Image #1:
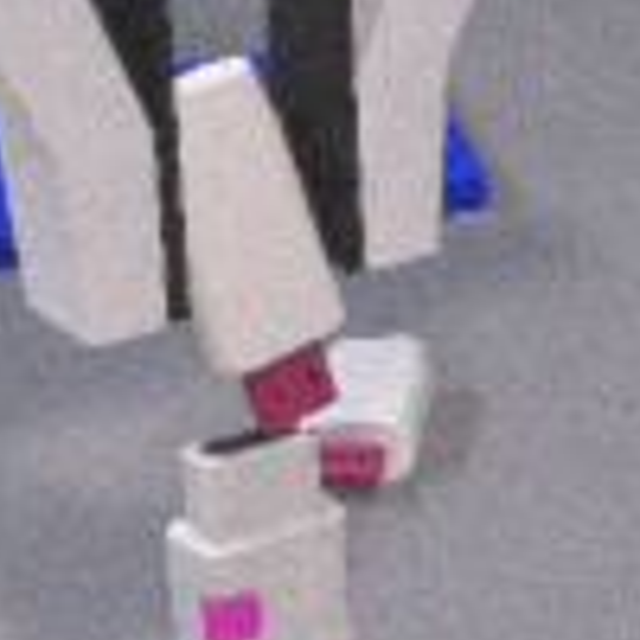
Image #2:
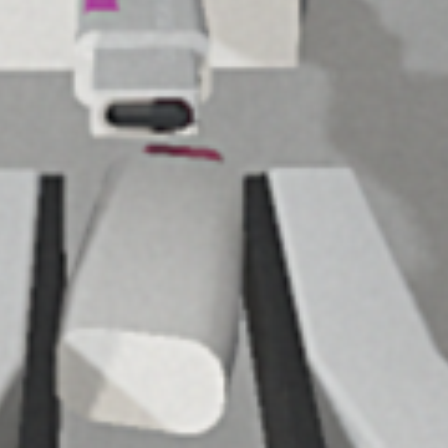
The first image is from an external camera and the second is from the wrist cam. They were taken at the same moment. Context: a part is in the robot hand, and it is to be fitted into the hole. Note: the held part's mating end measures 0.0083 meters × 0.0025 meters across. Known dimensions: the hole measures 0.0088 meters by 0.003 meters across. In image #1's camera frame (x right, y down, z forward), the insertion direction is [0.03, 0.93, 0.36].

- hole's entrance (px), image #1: [248, 440]
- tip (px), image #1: [300, 416]
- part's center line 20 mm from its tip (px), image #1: [229, 213]
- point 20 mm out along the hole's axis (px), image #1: [231, 233]
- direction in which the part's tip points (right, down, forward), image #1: [0.28, 0.91, 0.31]
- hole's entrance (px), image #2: [145, 115]
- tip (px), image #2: [183, 156]
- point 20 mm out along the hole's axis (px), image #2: [155, 264]
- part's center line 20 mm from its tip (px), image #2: [159, 275]
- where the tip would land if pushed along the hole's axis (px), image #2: [181, 141]
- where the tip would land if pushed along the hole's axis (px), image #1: [302, 440]

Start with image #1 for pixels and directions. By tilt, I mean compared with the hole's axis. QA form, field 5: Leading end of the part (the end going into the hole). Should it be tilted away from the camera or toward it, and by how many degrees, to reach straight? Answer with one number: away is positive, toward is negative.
5°

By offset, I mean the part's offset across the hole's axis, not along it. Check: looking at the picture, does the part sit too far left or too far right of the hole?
Too far right

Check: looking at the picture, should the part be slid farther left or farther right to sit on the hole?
Farther left

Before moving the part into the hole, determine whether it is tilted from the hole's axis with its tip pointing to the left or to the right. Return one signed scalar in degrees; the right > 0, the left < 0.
14

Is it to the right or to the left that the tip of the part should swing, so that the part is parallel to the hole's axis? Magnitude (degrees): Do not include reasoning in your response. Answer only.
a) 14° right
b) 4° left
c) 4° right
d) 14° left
d

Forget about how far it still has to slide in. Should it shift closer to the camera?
No

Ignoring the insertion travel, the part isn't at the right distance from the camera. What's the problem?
It's too close to the camera.

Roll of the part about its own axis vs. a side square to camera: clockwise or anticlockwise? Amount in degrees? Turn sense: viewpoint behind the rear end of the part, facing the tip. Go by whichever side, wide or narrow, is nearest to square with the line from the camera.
Can't tell exactly from this view: somewhere between 19° anticlockwise and 51° anticlockwise. I'd look again from closer, or from another side.

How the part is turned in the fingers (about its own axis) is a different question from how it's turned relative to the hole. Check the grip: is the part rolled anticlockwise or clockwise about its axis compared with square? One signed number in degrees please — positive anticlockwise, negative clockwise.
-1

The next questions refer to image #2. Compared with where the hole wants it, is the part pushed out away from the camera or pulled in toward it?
Pushed out
